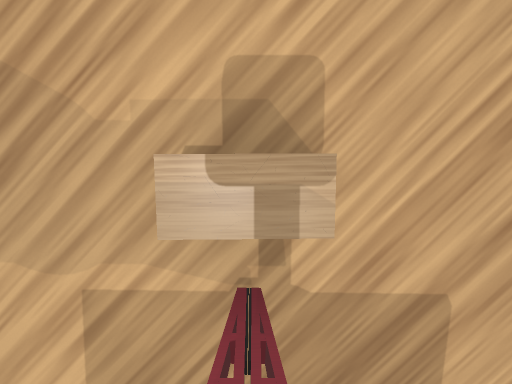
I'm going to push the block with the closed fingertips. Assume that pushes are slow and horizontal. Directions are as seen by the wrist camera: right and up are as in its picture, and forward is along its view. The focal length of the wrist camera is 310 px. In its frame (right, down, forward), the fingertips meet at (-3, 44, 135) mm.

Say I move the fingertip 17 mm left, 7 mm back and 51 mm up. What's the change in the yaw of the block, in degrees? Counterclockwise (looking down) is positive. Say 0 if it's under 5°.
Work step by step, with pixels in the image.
The push goes from (249, 294) to (206, 175).
In the image, it goes mostly up.
The center of mass is at (246, 190).
The push's line passes left of the center of mass.
Pushing up, left of the center of mass, turns it clockwise.
Answer: -36

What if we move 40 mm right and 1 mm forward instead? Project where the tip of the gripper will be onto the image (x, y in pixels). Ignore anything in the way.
(338, 292)
